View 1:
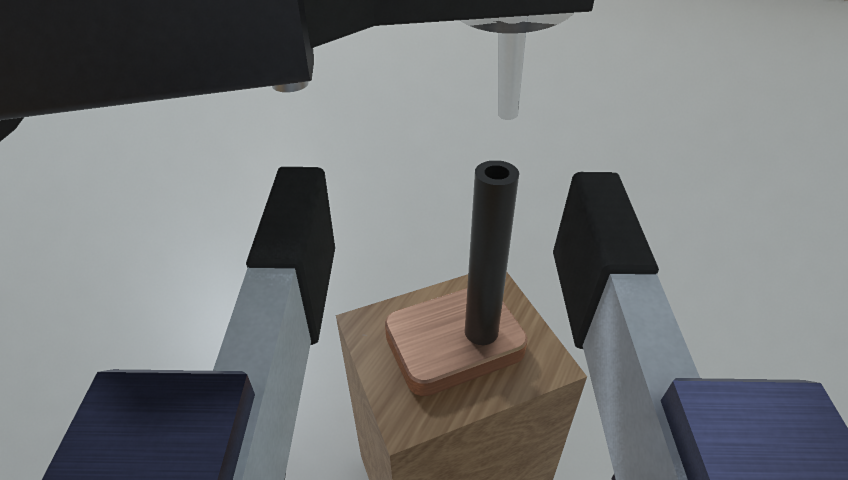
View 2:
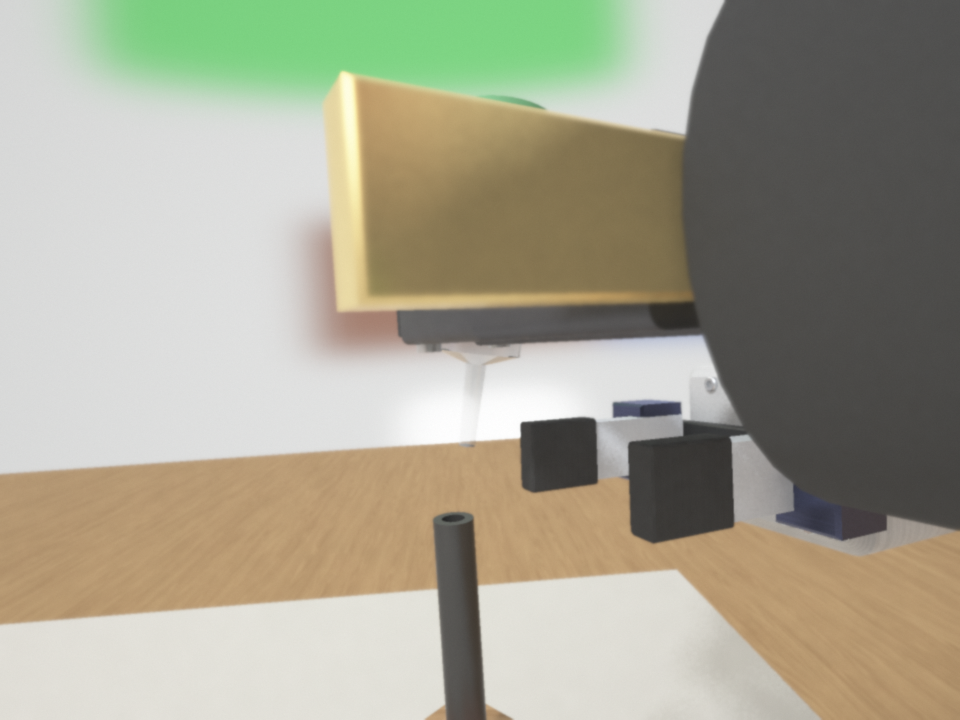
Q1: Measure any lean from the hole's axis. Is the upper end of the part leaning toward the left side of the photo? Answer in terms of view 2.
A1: No
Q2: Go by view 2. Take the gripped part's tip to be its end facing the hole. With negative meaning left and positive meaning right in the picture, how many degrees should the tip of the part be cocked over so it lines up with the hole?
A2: 10°
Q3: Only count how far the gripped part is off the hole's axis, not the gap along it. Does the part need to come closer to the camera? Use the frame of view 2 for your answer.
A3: Yes.
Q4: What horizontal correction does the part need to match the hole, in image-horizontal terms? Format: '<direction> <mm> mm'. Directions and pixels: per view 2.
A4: left 4.9 mm
